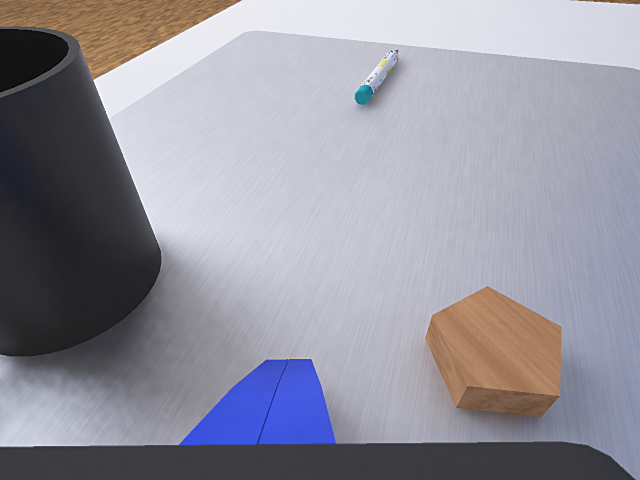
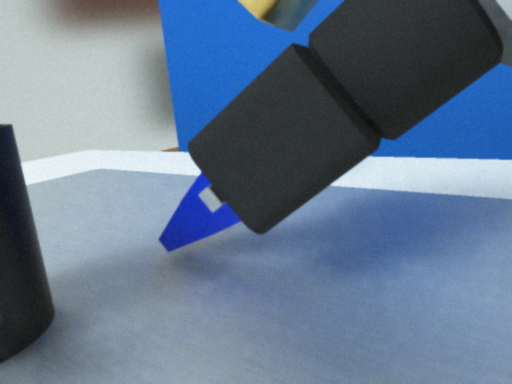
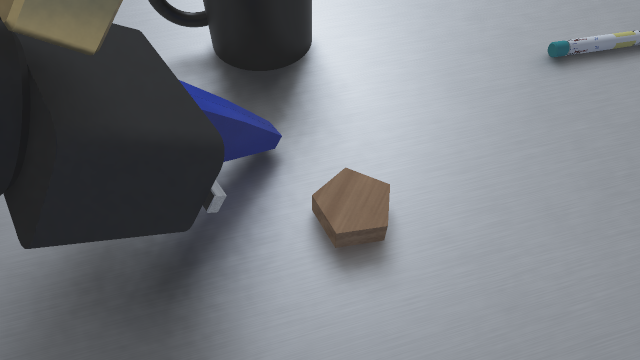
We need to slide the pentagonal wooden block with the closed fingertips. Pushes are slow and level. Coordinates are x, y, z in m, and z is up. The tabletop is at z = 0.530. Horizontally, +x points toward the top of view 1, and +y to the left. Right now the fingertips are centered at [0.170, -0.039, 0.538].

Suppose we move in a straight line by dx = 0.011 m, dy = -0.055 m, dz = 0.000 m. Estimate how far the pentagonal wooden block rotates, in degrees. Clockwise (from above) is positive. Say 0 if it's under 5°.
6
